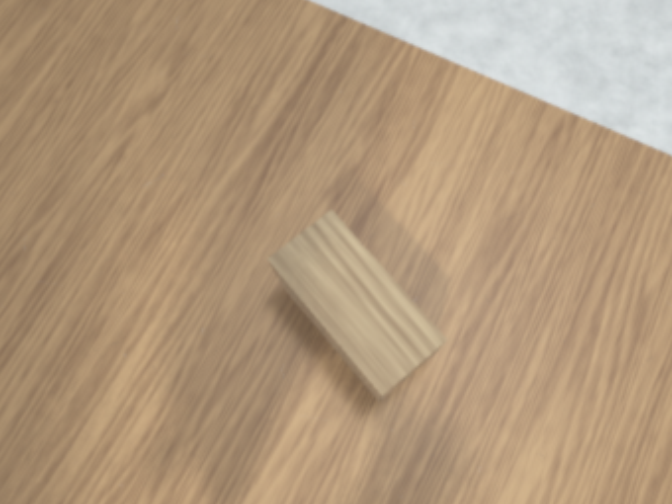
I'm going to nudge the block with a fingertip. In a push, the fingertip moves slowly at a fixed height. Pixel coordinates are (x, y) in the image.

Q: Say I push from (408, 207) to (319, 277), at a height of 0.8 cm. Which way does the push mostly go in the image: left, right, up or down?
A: left

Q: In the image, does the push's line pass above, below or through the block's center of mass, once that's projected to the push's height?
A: Above it

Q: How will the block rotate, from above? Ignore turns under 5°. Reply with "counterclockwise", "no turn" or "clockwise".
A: counterclockwise
